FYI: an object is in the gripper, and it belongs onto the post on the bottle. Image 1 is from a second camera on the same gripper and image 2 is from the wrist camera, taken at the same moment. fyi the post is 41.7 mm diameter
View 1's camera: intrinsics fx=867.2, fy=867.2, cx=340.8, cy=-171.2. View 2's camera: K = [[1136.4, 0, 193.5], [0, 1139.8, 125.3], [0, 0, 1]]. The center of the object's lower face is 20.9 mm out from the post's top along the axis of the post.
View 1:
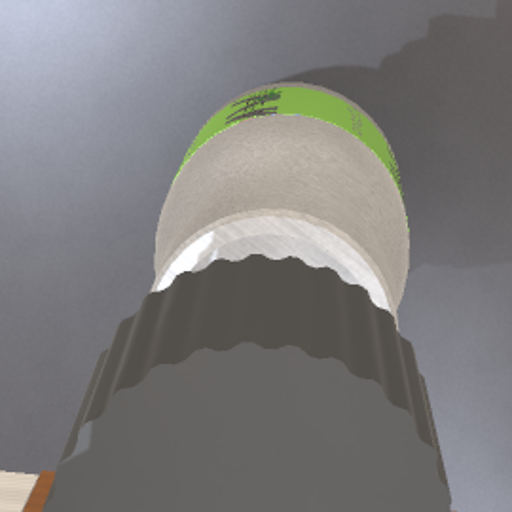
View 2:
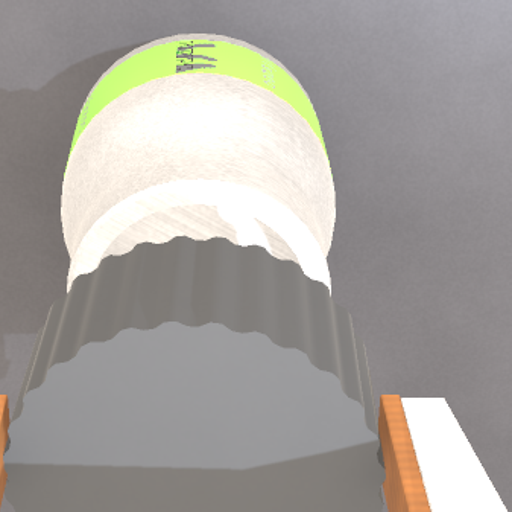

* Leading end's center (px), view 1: (257, 426)
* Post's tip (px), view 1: (269, 340)
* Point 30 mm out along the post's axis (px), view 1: (250, 480)
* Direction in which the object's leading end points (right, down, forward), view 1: [-0.05, 0.00, 1.00]
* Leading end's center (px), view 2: (199, 384)
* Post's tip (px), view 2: (198, 301)
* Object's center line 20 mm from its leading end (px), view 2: (192, 482)
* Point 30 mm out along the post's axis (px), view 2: (199, 423)
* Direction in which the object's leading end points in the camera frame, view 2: [0.05, -0.40, 0.92]
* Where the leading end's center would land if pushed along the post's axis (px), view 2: (198, 304)
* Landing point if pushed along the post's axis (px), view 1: (270, 337)

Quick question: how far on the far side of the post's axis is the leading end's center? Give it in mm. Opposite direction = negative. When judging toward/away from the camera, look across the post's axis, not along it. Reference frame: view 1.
-0.5

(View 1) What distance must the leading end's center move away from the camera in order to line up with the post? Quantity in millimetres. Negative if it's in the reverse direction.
0.5
